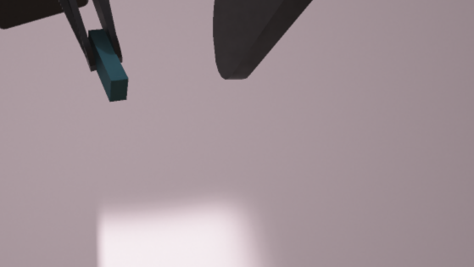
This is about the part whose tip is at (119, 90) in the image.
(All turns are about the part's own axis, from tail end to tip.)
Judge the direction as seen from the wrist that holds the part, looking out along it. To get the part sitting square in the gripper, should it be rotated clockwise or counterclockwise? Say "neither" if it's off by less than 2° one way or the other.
clockwise
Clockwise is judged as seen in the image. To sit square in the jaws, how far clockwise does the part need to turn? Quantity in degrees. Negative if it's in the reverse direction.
-13
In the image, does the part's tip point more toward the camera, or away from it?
toward
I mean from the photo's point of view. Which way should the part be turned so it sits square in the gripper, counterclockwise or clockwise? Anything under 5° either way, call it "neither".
counterclockwise
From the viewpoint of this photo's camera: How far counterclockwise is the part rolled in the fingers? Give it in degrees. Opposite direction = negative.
-13
